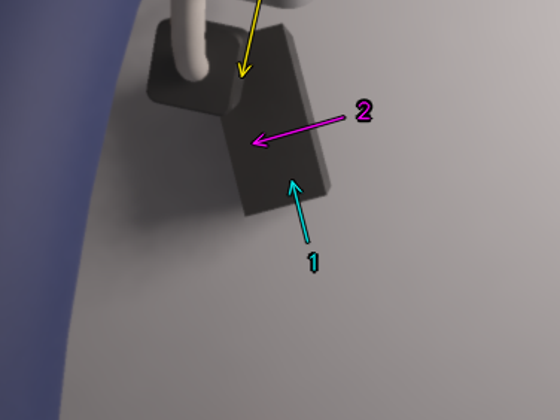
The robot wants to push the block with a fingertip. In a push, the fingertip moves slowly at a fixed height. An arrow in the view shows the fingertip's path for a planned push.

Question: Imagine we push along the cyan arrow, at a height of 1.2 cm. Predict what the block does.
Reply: It slides along with almost no turn.
